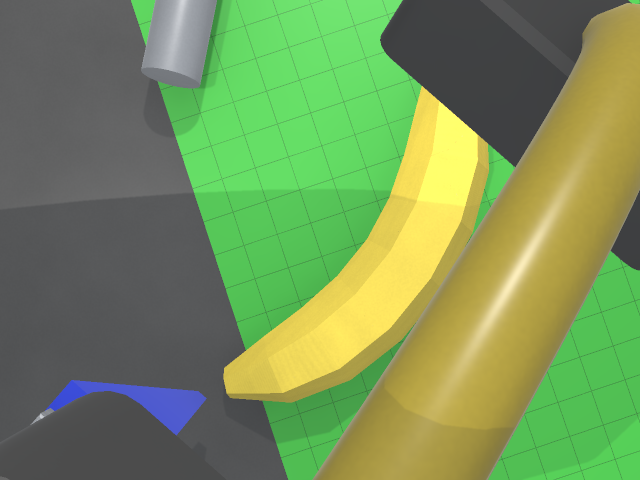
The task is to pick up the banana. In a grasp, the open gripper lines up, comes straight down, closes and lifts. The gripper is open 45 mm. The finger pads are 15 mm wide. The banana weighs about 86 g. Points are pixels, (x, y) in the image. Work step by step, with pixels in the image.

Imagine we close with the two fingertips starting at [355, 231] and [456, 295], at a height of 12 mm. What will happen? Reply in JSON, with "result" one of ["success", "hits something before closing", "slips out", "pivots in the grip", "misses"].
Way in: clear.
The fingers overlap it by 18 mm from their tips.
Width at the pads: 33 mm
Once gripped, the pads press on it head-on.
Weight: about 86 g
Center of mass: [388, 253], 7 mm horizontally from the middle of where it's gripped
The pads can hold that.
Answer: {"result": "success"}
